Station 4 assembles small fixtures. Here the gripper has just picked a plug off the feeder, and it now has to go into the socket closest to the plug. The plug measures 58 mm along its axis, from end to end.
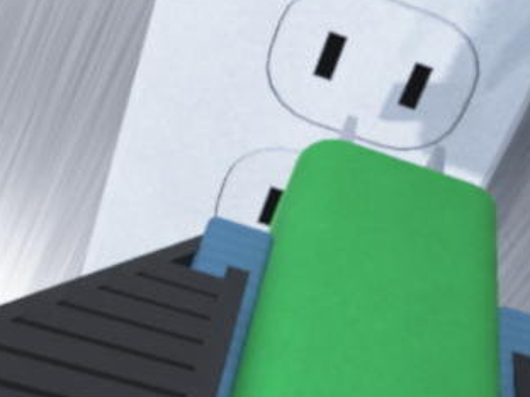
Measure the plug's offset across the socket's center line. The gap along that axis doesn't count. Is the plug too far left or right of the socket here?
right
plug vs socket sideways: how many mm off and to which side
3.8 mm, right
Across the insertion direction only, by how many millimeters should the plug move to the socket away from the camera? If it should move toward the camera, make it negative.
-7.3 mm
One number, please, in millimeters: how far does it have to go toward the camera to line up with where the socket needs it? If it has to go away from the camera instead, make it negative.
+7.3 mm
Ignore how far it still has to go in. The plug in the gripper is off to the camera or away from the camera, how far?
Away from the camera, 7.3 mm.
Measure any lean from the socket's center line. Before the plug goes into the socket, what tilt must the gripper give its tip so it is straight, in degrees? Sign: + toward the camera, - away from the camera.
-2.0°
